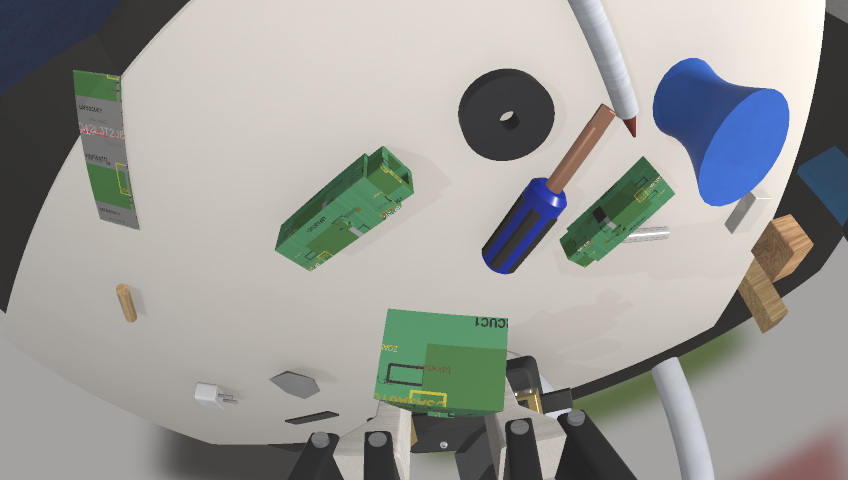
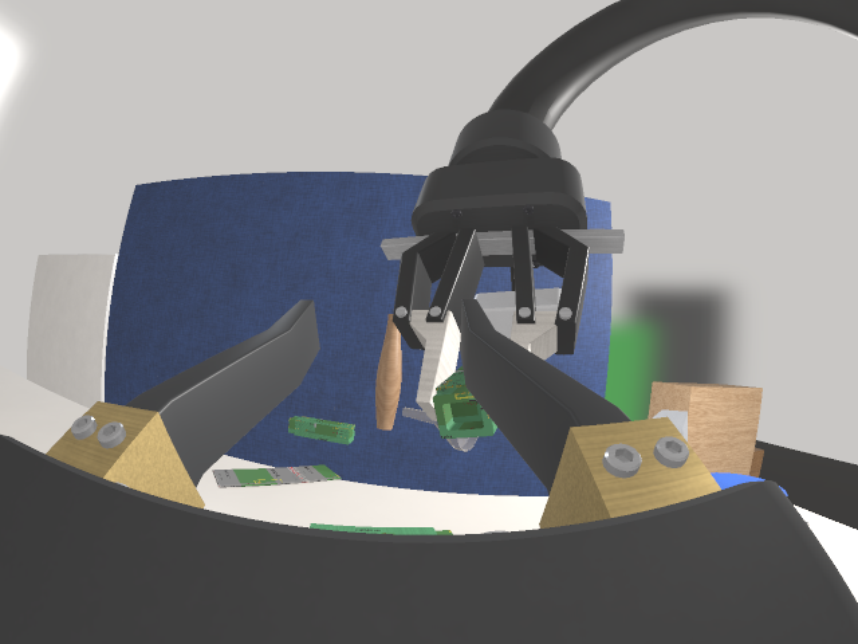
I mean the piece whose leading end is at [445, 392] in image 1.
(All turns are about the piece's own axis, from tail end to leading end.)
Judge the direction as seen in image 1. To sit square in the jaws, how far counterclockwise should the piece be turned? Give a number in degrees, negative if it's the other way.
10.5
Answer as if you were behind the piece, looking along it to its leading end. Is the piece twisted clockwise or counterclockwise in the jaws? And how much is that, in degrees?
10.5° clockwise
